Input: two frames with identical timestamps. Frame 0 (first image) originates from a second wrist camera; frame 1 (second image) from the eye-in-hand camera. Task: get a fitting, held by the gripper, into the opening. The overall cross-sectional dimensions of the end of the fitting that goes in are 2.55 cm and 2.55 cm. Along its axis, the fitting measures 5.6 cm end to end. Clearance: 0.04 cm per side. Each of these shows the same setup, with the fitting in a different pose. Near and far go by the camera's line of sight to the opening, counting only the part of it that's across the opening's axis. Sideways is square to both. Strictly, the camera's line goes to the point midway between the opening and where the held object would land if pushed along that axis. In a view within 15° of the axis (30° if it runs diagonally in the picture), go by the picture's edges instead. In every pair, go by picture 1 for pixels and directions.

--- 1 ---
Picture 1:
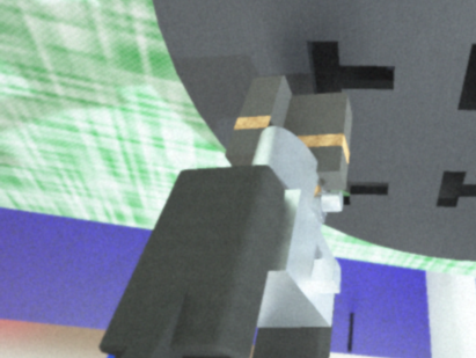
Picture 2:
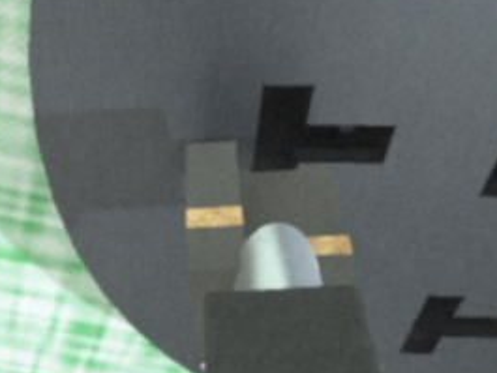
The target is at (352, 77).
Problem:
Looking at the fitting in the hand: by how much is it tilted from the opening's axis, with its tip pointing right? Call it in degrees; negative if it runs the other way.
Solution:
-1.1
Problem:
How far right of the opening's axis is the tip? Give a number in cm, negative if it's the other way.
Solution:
-1.19
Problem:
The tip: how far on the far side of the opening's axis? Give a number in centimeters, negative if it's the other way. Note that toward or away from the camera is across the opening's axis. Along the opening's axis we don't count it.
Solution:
0.61
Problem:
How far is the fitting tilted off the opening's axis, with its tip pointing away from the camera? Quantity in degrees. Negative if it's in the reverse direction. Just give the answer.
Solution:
-3.8

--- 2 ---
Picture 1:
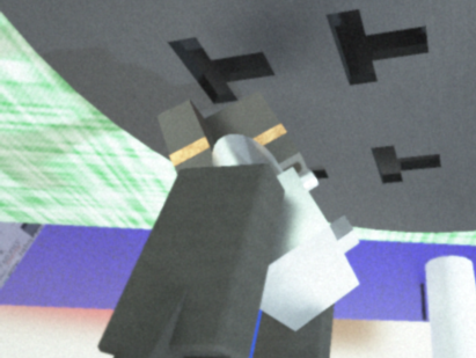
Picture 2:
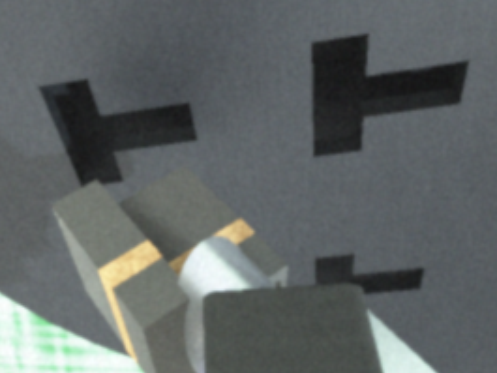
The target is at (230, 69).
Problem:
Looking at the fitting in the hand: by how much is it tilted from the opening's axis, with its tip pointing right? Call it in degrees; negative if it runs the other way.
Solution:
-28.5
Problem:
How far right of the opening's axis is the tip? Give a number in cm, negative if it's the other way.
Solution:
0.41
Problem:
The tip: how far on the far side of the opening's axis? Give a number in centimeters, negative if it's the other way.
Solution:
0.43
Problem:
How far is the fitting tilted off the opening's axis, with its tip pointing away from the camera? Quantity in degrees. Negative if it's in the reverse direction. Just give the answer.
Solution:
21.0

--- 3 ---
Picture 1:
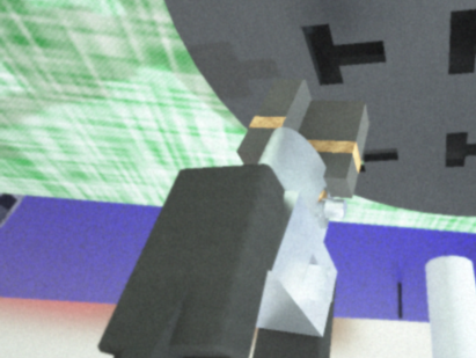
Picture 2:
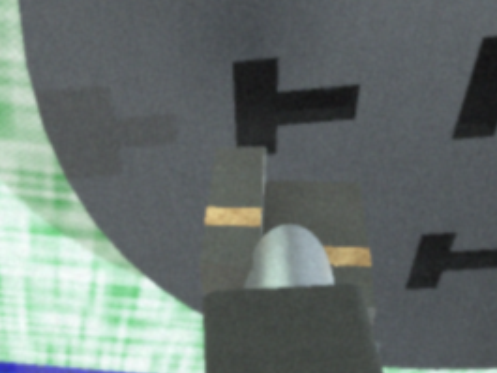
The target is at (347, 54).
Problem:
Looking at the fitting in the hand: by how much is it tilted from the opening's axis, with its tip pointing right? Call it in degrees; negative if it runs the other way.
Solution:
7.9
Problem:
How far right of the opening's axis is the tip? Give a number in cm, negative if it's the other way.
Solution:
-0.42
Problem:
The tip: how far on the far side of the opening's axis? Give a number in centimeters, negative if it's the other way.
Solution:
0.28
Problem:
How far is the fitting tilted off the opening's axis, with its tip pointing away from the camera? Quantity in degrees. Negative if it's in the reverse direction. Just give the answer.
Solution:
0.8

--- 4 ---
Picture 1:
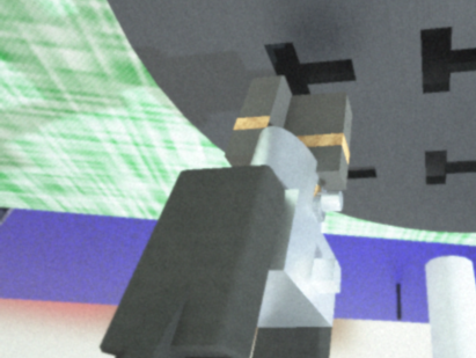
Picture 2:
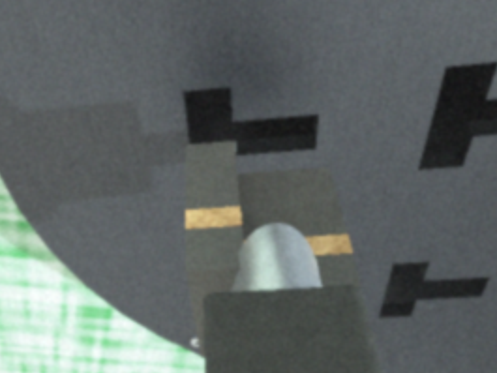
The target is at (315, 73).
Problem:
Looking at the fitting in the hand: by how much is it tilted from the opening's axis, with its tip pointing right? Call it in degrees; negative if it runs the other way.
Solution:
0.0
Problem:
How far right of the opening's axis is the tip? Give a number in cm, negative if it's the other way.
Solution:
0.00
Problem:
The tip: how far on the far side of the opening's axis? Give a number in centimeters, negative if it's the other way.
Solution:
0.00
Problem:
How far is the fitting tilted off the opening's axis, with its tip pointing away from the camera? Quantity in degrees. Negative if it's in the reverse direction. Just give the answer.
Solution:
0.0

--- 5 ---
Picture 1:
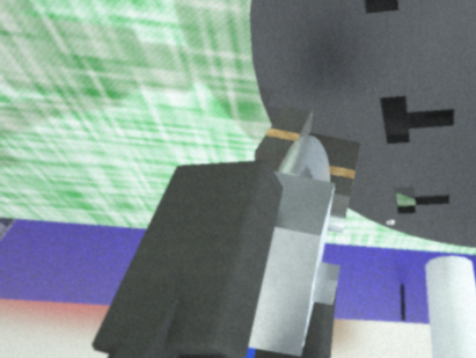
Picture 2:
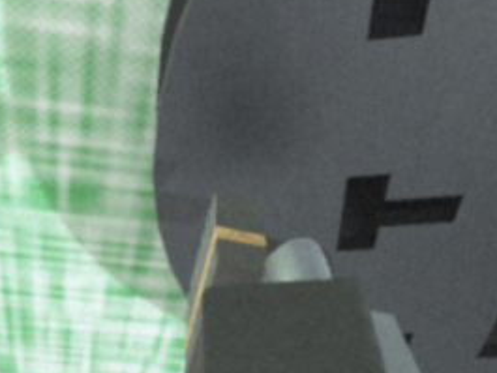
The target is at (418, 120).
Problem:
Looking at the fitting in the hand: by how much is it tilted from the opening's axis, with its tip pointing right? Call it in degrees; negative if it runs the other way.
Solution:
3.0
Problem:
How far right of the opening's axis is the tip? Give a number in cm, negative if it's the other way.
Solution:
-3.42
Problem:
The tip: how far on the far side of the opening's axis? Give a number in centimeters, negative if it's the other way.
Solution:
-0.41
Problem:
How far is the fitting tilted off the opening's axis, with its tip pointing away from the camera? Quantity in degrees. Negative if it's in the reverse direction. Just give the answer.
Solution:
20.5
